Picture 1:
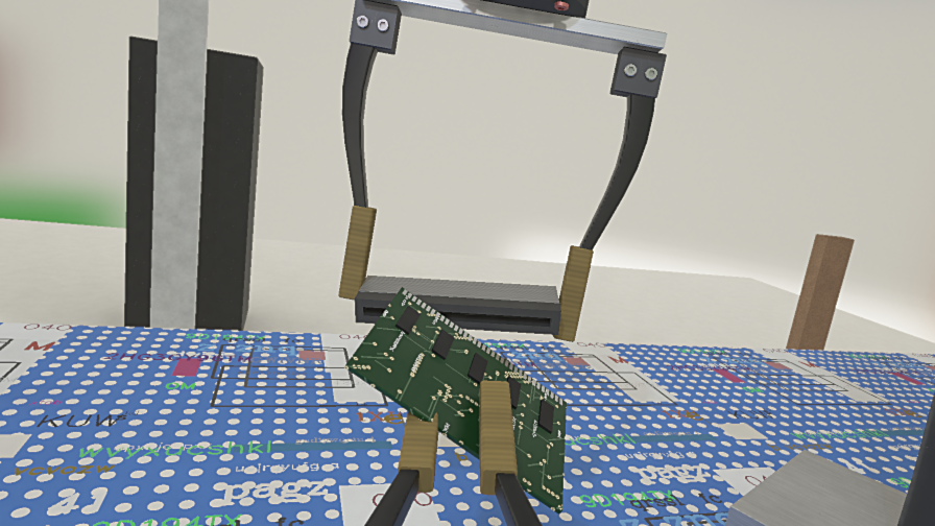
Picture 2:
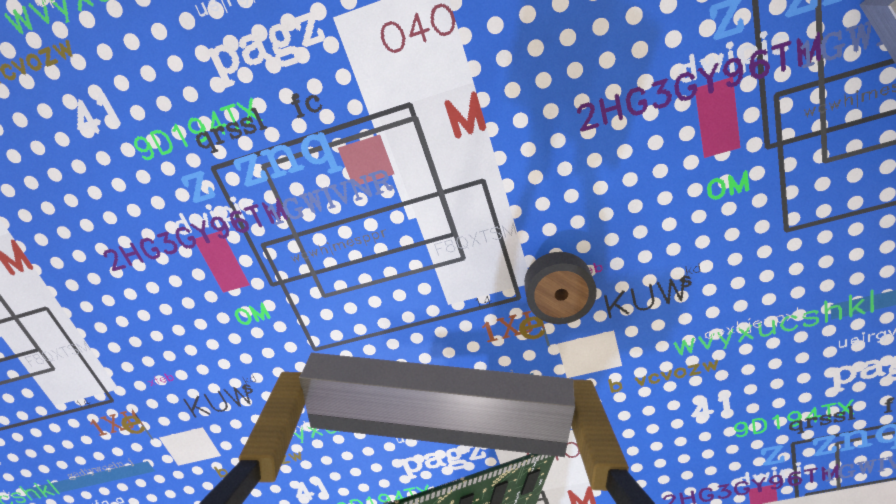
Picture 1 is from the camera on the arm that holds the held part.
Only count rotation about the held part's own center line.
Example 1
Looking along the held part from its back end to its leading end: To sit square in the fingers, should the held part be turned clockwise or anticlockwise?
anticlockwise

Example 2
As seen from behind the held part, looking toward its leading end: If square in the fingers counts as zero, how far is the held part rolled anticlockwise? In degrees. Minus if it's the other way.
-32
